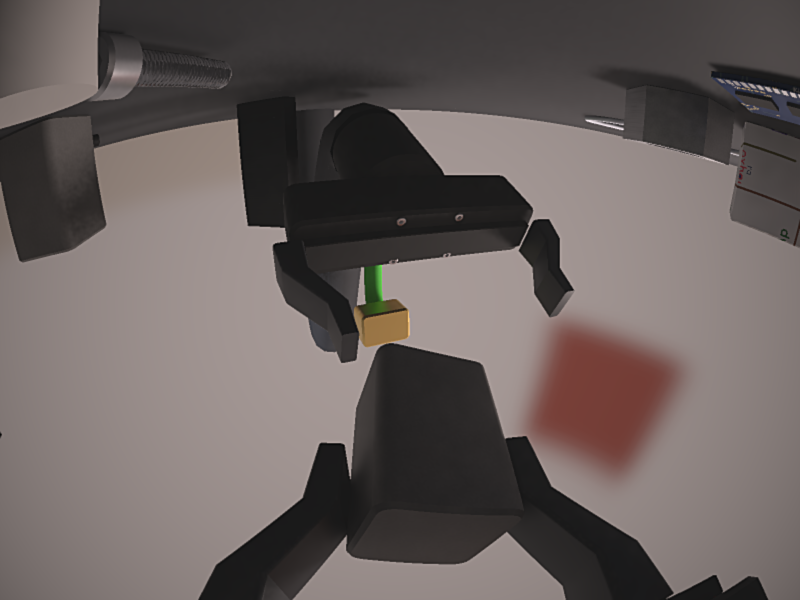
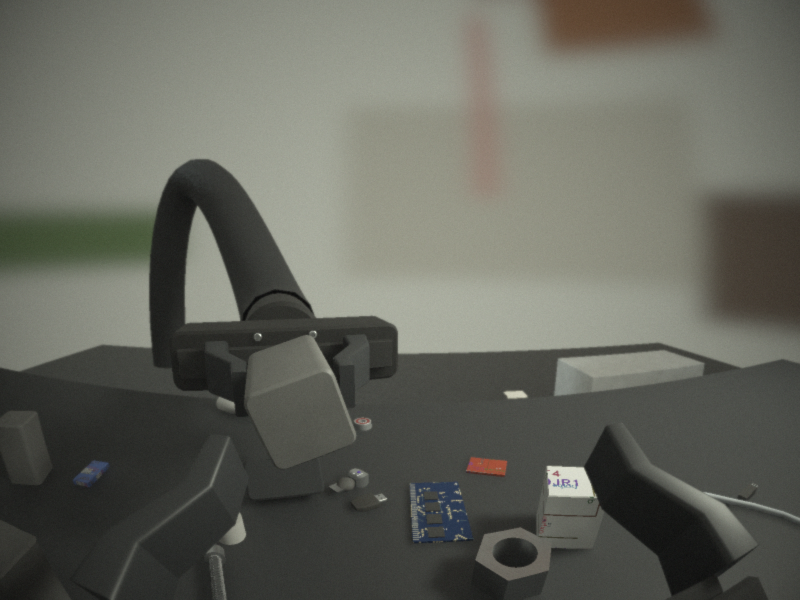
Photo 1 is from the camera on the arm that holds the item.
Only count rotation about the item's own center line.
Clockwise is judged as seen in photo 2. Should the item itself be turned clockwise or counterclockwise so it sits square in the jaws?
clockwise
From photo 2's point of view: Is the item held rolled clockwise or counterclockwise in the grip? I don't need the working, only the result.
counterclockwise
